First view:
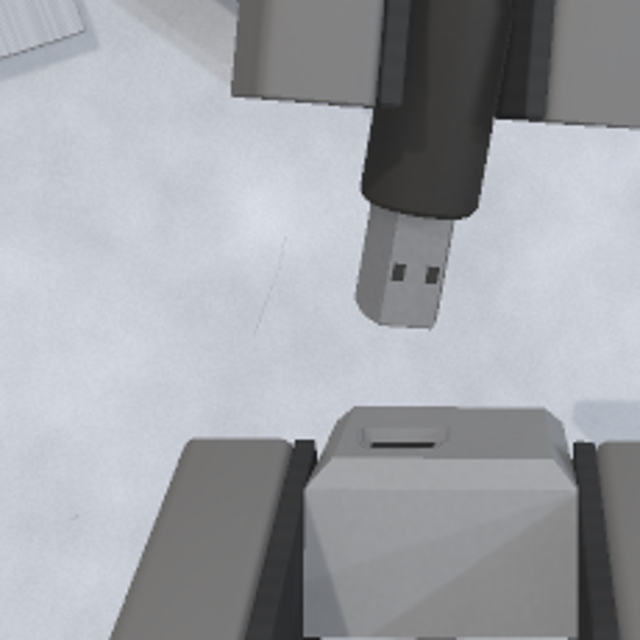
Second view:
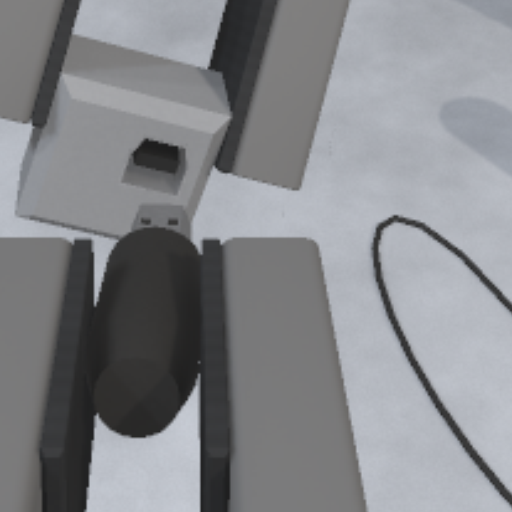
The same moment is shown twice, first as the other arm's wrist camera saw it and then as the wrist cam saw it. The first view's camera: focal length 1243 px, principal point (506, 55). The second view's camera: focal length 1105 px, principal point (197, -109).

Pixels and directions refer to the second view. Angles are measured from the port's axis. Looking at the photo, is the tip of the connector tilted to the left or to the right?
To the right.
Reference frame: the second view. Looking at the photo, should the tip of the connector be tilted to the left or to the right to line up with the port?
To the left.
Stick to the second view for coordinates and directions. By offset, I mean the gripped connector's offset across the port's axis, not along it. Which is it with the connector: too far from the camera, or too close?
Too far from the camera, 2 mm.
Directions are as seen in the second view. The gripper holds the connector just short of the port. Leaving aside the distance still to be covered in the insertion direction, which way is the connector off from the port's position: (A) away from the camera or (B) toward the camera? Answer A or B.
A
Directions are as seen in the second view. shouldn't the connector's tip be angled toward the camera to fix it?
yes
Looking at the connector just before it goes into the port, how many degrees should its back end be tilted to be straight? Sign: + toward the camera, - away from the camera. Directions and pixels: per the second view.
-11°
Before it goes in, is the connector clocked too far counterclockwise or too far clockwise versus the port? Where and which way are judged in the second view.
counterclockwise
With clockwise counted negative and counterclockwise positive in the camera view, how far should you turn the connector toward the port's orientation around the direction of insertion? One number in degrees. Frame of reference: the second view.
-18°
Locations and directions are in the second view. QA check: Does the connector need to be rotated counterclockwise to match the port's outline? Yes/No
No
